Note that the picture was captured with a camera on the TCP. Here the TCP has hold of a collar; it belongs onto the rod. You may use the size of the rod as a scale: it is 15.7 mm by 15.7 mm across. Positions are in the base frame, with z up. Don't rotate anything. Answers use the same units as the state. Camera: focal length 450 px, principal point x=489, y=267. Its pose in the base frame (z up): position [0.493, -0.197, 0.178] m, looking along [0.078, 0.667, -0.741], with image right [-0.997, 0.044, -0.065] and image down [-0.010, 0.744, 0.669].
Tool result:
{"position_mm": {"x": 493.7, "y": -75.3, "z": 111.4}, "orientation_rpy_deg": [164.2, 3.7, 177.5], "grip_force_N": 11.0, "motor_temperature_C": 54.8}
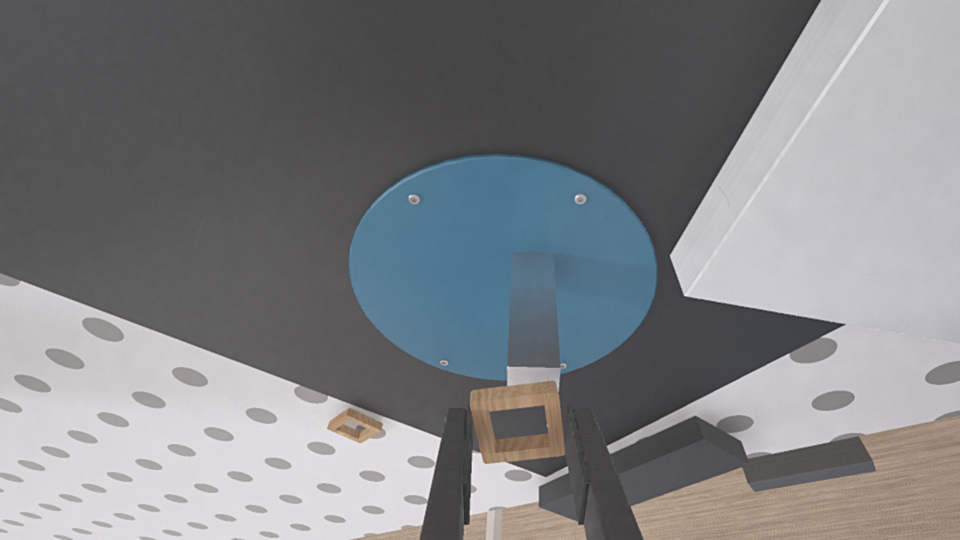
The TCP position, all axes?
{"x": 493.7, "y": -75.3, "z": 111.4}
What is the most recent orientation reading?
[164.2, 3.7, 177.5]
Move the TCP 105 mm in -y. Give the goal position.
{"x": 493.7, "y": -180.3, "z": 111.4}
